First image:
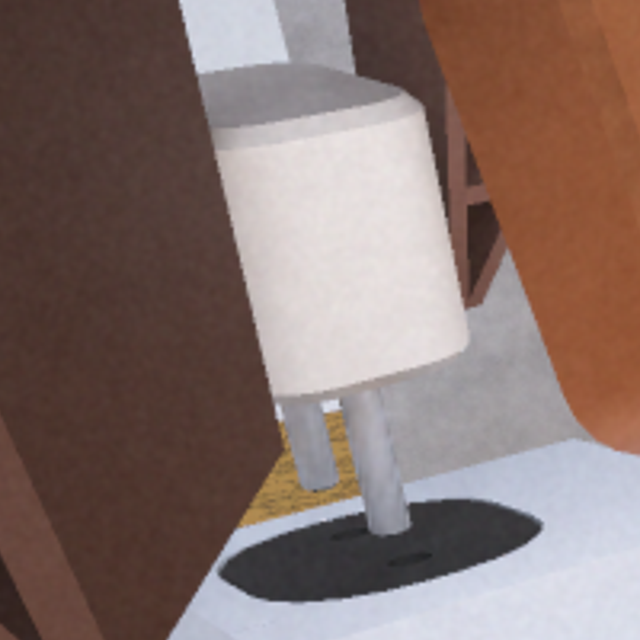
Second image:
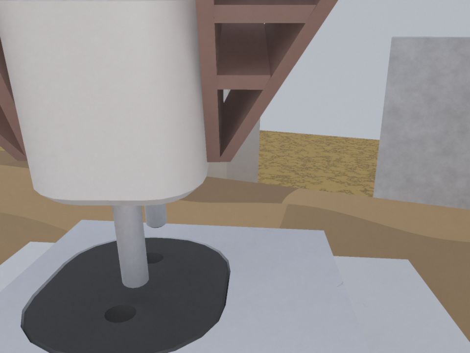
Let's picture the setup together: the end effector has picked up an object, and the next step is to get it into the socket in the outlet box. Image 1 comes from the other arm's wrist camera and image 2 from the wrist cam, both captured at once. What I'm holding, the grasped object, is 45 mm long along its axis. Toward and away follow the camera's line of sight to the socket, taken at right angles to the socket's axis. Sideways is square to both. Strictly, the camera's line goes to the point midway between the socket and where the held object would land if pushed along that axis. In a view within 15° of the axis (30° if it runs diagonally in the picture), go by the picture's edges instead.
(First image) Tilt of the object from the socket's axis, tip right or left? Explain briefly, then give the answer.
Tip at [355, 508]
30 mm back along its center line: [291, 244]
If it were straight, that would be at [281, 238]
The difference has a component of 8.4 px right
At about 9.85 px/mm, that's 8.4 / 9.85 = 0.9 mm
Its upper end leans asin(0.9 / 30) = 2° that way, so its tip points left
So: left
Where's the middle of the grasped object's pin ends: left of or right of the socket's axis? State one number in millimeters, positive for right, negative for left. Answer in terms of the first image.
-1.4
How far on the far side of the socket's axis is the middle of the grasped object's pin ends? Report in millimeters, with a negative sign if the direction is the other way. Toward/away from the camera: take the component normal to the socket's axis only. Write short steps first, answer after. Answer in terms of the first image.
The first image: tip at [355, 508], socket at [379, 546]
The second image: tip at [147, 249], socket at [137, 282]
Let g be the gap along the axis, d the offset away from the first image's camera, and s the offset to the right in the first image
s ≈ -1.4 mm
In the first image it looks 4.7 mm out along the axis: 0.97 g + 0.23 d = 4.7
In the second image it looks 2.1 mm across the axis (right is positive): 0.55 d + 0.84 s = 2.1
Solving: g = 3.4 mm, d = 6.0 mm
So: 6.0
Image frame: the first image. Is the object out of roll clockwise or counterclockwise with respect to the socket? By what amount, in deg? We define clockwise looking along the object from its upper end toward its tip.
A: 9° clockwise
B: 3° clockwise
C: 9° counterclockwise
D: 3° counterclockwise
D
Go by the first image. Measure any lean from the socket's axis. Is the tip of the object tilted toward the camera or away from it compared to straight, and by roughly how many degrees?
Away from the camera, 9°
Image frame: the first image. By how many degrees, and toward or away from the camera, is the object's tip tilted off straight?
9 degrees, away from the camera.
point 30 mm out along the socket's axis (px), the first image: [305, 274]
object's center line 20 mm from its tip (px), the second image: [137, 150]
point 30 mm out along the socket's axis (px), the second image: [130, 112]
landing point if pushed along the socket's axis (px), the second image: [148, 266]
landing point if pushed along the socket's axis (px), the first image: [363, 537]
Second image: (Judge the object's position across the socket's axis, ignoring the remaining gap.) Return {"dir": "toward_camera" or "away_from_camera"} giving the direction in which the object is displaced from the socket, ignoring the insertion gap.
{"dir": "away_from_camera"}
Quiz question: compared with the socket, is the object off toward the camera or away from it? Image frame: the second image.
Away from it
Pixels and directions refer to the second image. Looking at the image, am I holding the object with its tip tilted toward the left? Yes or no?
No
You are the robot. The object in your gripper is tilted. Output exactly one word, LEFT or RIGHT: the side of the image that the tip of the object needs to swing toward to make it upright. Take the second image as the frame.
LEFT
